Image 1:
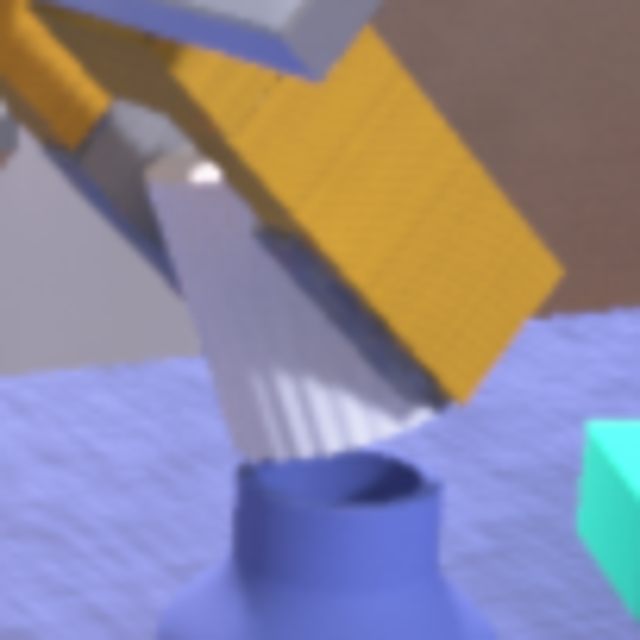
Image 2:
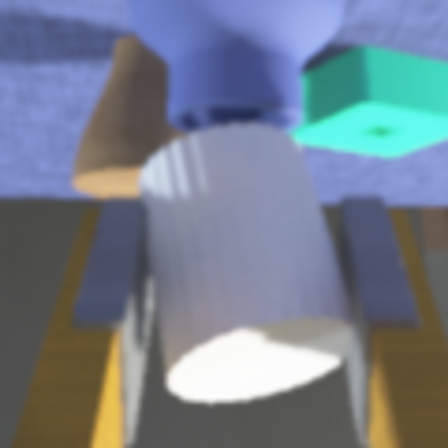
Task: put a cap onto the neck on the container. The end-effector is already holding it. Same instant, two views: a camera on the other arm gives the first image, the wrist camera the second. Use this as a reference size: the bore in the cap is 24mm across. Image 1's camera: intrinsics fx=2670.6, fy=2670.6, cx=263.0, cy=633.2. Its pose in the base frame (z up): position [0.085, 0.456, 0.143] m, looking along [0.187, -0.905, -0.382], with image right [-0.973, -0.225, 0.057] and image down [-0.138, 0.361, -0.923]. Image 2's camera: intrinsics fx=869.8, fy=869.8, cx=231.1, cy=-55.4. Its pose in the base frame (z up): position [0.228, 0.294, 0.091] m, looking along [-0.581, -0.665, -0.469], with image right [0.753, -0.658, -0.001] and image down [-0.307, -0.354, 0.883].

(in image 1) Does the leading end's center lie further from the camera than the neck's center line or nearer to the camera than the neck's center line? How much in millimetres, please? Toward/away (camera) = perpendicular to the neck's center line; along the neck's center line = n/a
Nearer, 2 mm

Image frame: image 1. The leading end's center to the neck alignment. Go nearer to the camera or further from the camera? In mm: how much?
Further, 2 mm

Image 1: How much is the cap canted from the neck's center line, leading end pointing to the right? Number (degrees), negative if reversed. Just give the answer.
20

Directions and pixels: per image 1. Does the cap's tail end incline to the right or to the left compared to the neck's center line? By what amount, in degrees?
Left, 20°

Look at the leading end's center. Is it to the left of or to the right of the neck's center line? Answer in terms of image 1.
Right
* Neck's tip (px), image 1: (340, 473)
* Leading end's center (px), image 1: (355, 406)
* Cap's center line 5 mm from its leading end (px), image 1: (342, 363)
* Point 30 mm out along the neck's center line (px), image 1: (359, 202)
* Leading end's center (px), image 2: (221, 171)
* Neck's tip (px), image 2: (235, 122)
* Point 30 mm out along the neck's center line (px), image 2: (235, 314)
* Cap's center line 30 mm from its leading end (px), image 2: (264, 358)
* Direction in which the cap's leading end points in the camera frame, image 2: [-0.21, -0.70, 0.69]
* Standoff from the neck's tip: 8 mm
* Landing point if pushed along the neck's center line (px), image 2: (222, 121)
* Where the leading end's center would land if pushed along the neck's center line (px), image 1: (349, 480)

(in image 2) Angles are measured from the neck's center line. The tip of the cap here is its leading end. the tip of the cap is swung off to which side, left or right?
left

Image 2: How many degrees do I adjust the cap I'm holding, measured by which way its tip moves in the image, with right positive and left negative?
12°
